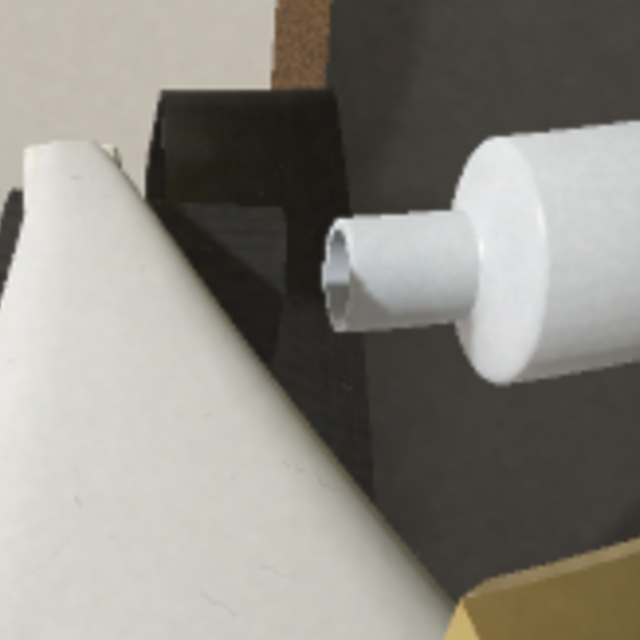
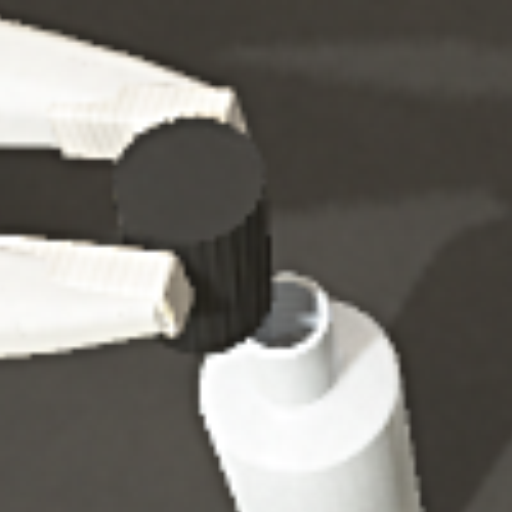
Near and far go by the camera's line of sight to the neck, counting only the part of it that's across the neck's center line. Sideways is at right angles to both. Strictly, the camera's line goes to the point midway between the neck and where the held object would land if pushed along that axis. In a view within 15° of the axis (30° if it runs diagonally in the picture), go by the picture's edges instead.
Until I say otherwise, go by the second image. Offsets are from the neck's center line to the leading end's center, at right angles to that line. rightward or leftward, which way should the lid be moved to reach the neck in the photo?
rightward

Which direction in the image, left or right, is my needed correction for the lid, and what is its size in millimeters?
Right, 9.9 mm

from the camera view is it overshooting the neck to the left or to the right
to the left

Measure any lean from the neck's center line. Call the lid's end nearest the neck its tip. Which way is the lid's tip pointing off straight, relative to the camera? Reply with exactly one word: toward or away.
away

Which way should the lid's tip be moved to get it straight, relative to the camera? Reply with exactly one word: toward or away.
toward

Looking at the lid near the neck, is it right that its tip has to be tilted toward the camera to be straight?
Yes

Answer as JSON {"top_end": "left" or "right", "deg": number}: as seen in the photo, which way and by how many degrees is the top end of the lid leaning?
{"top_end": "right", "deg": 5}
